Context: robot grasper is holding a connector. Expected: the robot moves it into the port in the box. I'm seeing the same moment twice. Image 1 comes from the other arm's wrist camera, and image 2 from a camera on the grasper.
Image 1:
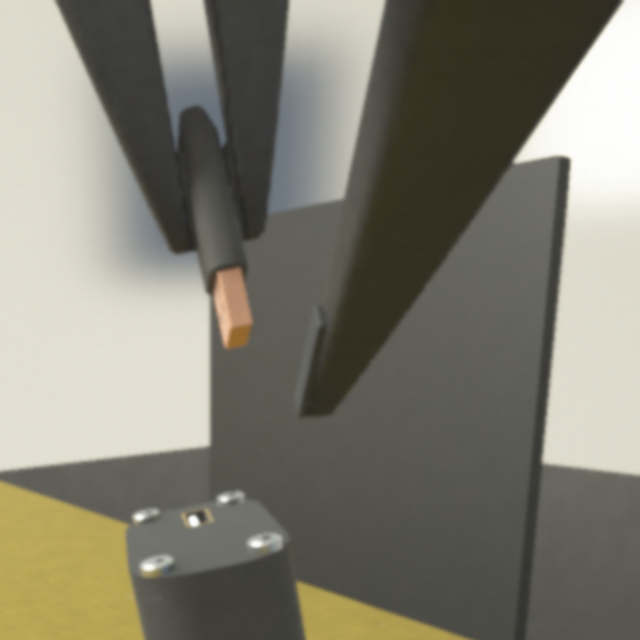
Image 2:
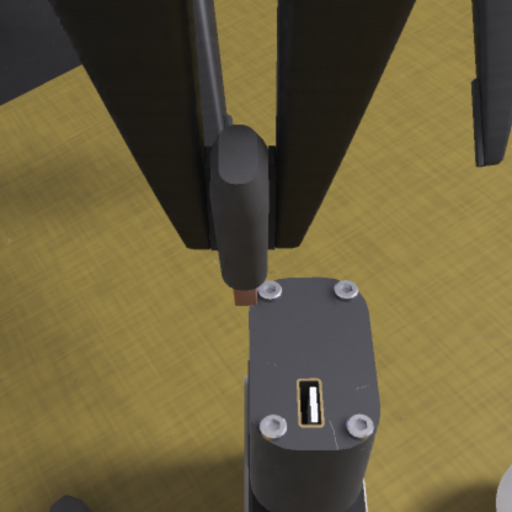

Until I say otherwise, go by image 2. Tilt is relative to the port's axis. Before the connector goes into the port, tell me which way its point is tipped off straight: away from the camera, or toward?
Away
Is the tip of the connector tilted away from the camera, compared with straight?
Yes
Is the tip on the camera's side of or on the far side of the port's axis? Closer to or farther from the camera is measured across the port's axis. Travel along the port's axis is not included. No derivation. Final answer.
far side
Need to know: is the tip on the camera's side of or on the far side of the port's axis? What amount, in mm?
5.9 mm to the far side
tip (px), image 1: (238, 337)
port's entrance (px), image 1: (197, 517)
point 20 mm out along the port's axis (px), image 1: (180, 429)
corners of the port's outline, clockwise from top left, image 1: (184, 513), (204, 509), (211, 521), (189, 526)
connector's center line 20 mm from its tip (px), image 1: (218, 245)
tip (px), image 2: (245, 277)
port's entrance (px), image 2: (310, 402)
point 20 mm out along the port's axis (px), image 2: (315, 353)
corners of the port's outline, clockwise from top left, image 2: (299, 380), (318, 380), (321, 425), (301, 425)
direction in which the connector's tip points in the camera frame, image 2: [0.01, 0.25, 0.97]
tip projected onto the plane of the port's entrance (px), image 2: (247, 378)
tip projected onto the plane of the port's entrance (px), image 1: (268, 510)
